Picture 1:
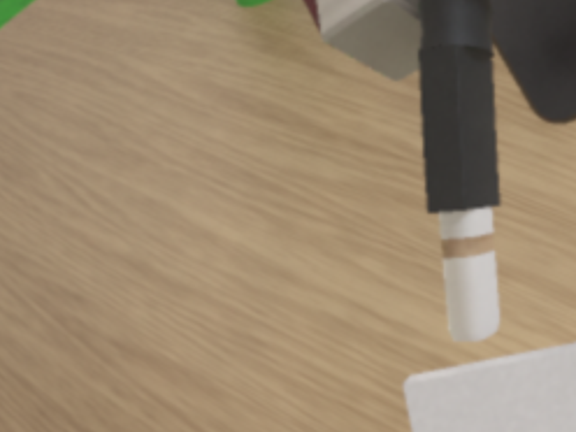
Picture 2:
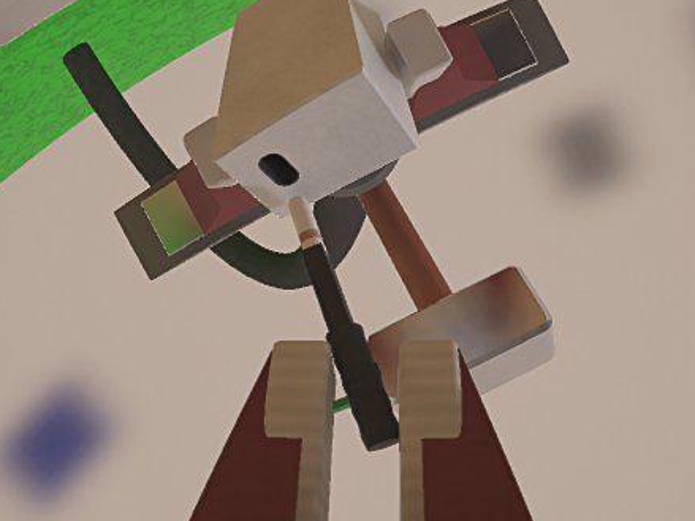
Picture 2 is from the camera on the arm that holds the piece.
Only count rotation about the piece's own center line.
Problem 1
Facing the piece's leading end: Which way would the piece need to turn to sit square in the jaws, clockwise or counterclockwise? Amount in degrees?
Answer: 6° counterclockwise
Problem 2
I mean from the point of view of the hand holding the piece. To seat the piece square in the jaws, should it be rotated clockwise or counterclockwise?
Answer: Clockwise
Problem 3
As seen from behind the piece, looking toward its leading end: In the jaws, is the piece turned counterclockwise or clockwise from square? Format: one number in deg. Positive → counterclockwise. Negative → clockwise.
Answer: 6
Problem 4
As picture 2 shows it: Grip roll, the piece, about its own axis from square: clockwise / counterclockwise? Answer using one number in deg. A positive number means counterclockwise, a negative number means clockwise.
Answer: 6
